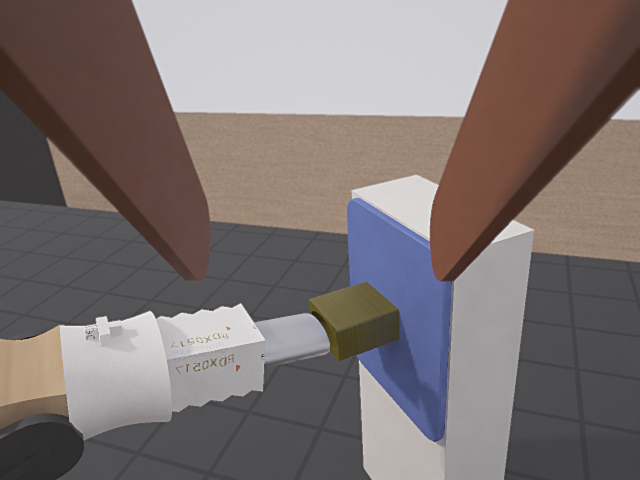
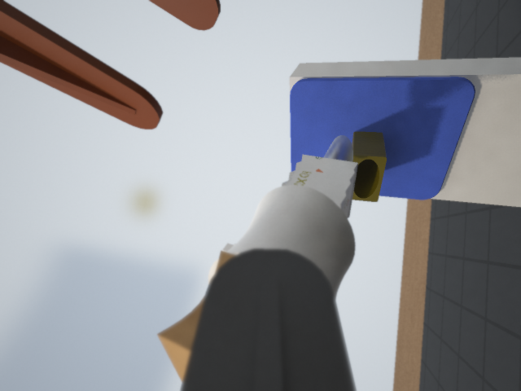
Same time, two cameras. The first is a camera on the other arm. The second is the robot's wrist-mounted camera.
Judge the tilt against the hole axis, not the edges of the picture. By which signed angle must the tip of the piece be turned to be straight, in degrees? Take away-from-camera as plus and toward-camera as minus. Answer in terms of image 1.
-6°
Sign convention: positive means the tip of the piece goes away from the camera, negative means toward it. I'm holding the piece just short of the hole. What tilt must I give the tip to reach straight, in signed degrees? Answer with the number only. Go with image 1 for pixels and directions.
-6
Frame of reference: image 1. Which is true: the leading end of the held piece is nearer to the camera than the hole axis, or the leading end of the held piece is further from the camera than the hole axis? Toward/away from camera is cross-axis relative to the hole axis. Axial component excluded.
nearer
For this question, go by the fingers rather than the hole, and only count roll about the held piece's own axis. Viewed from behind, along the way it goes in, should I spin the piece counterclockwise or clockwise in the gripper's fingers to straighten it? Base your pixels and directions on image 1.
clockwise
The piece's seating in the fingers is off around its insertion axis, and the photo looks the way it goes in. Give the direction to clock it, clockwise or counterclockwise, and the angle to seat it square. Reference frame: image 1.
clockwise, 3°
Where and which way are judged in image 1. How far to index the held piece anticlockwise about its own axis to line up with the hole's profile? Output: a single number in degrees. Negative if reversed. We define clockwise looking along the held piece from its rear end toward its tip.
+1
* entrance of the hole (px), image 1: (323, 329)
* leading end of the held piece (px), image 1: (316, 332)
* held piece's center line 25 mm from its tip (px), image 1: (256, 344)
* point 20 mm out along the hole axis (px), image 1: (281, 343)
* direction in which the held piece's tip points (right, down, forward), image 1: [0.89, -0.10, 0.44]
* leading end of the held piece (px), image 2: (340, 157)
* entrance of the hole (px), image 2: (365, 179)
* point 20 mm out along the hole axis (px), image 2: (366, 201)
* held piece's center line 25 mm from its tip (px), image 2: (328, 183)
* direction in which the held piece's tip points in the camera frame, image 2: [0.43, -0.55, 0.72]
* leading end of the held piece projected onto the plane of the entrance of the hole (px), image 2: (341, 147)
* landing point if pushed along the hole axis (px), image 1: (341, 324)
